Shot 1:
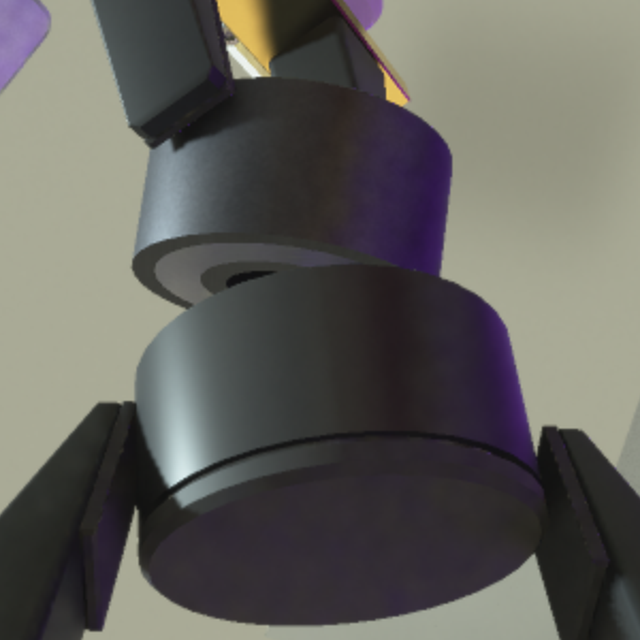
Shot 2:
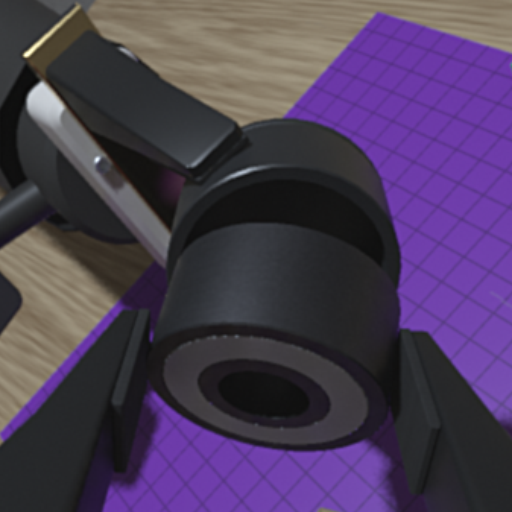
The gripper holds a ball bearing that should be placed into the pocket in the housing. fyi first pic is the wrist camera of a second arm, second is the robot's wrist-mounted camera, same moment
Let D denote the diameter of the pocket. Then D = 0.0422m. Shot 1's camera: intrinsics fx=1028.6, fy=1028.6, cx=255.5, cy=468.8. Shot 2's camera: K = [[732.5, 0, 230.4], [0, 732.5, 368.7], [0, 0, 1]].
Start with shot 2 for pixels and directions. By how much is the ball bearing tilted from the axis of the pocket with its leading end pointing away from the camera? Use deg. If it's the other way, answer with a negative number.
-19.9
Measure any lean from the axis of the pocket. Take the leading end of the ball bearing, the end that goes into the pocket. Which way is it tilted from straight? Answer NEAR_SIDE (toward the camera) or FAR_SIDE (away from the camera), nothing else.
NEAR_SIDE
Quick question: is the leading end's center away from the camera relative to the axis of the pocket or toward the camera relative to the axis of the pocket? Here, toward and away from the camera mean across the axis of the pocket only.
Toward
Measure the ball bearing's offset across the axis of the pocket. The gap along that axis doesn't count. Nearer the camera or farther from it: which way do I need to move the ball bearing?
Farther from it.
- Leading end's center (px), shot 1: (283, 291)
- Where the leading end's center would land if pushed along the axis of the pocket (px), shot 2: (283, 258)
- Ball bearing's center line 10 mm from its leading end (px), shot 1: (292, 222)
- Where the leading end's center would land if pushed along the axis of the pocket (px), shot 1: (293, 391)
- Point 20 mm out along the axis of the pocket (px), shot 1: (306, 256)
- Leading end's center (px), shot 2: (284, 302)
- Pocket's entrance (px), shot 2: (282, 276)
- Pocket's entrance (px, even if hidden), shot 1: (321, 380)
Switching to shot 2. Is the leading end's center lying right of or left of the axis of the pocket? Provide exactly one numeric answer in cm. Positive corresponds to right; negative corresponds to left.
0.03
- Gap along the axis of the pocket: 1.61 cm
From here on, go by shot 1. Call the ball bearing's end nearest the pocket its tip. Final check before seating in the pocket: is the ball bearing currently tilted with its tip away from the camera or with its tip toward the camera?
It is tilted with its tip 18.3° away from the camera.
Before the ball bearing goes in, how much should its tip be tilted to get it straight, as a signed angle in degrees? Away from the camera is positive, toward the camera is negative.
-18.3°
